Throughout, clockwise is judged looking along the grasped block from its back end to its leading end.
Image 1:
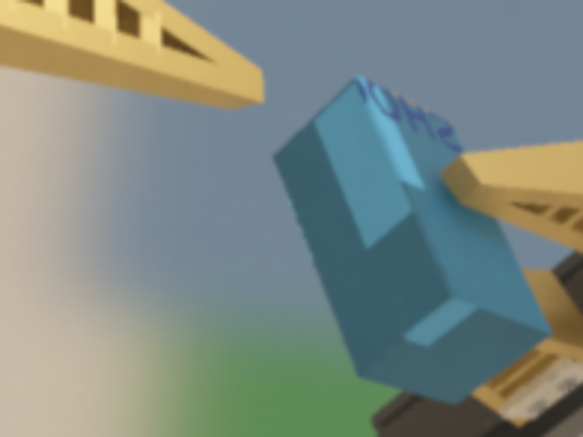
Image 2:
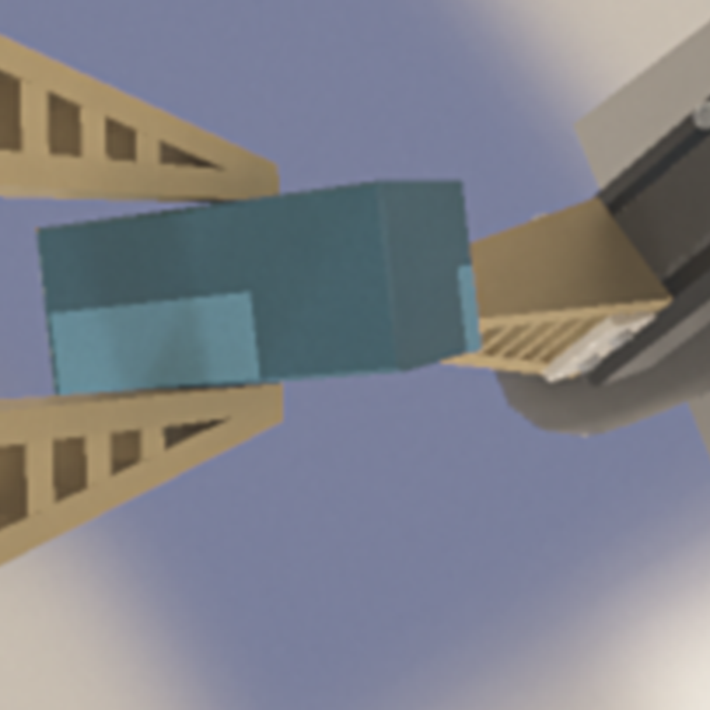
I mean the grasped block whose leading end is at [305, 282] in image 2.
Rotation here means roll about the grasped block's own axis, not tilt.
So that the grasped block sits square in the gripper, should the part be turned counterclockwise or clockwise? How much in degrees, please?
4.5° clockwise

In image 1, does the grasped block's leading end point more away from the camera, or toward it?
toward
